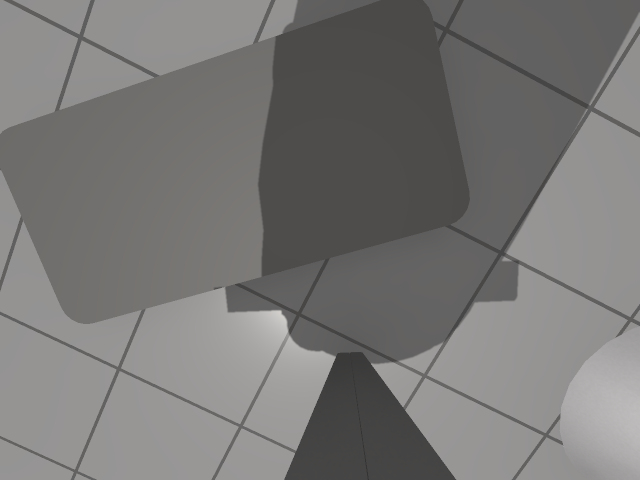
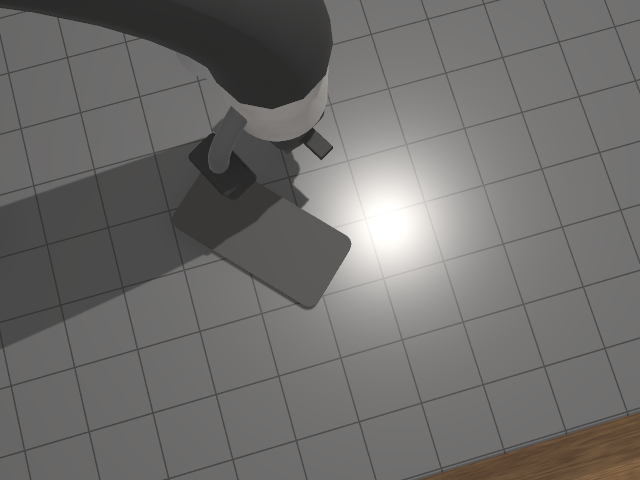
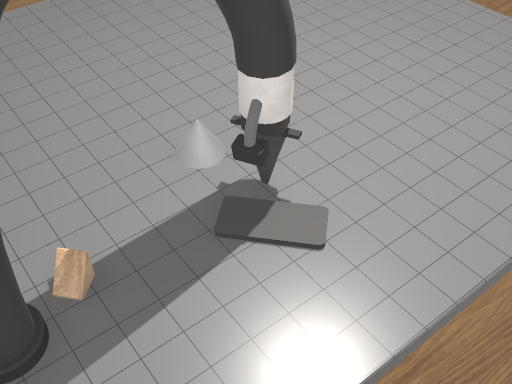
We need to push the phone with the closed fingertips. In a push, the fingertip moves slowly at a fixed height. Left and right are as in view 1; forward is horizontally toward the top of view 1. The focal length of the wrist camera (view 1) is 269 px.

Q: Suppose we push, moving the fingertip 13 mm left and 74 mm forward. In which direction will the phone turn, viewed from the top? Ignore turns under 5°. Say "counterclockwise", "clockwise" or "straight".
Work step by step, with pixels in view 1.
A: The push goes from (349, 357) to (314, 146).
In view 1, it goes mostly up.
The center of mass is at (233, 177).
The push's line passes right of the center of mass.
Pushing up, right of the center of mass, turns it counterclockwise.
Answer: counterclockwise
